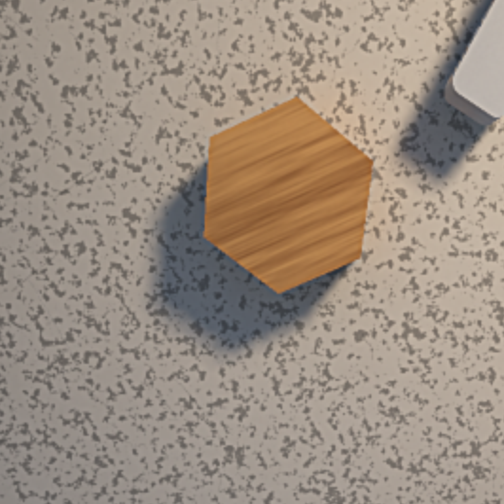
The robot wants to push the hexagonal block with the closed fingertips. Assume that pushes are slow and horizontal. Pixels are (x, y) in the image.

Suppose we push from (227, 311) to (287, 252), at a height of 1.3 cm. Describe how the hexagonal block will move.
It slides, and turns counterclockwise by about 20° (seen from above).
